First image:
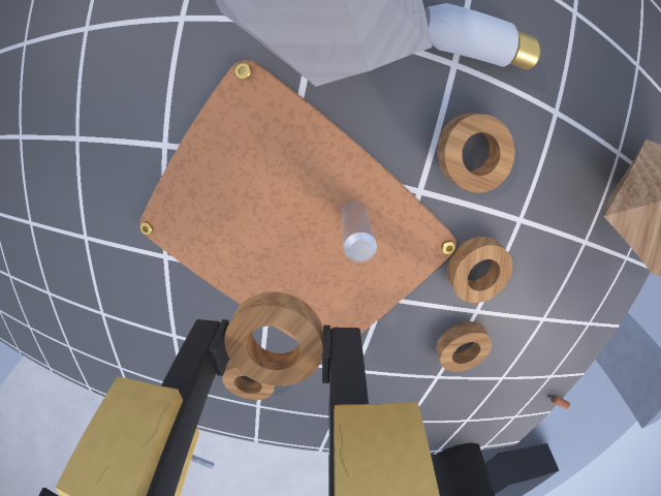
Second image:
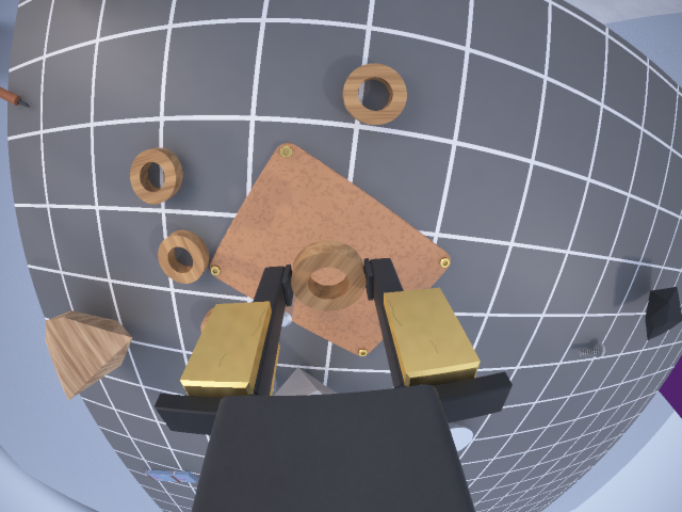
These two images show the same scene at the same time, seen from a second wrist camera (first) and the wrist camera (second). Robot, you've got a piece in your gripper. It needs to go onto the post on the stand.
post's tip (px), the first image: (360, 250)
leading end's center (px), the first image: (276, 333)
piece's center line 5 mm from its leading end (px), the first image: (274, 341)
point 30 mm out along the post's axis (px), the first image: (371, 310)
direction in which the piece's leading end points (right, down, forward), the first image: [-0.01, -0.29, 0.96]
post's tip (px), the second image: (281, 320)
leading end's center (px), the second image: (328, 270)
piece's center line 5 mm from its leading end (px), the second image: (328, 277)
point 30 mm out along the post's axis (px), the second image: (273, 359)
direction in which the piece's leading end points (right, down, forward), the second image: [-0.04, -0.56, 0.83]
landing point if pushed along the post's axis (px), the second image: (328, 265)
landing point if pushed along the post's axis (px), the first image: (279, 322)
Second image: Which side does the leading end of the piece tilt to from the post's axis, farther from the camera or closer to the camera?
closer
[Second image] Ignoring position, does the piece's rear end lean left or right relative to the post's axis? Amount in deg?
right, 2°
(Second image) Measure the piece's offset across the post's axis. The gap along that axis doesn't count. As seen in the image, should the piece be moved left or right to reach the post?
Left
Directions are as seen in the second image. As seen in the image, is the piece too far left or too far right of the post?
Too far right
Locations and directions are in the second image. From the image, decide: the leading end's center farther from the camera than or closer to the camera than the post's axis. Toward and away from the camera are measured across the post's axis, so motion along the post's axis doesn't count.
closer
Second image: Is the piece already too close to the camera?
Yes
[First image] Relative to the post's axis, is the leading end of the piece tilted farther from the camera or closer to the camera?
farther
